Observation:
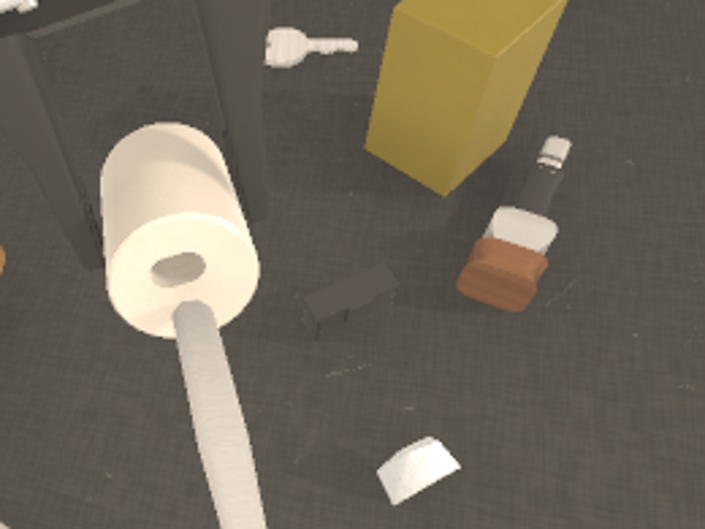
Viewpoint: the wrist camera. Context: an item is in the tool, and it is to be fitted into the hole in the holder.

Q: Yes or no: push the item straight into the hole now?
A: No. Tilt the item's rear end 3° to the far side, pivoting on its leading end. Roll it 17° counterclockwise, as seen from its rear end. Move the item 1 mm left and 10 mm to the near side. Then guide it straight in.
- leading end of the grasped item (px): (190, 306)
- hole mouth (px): (177, 270)
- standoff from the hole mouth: 2 mm
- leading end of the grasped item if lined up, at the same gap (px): (178, 275)
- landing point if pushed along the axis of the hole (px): (189, 301)
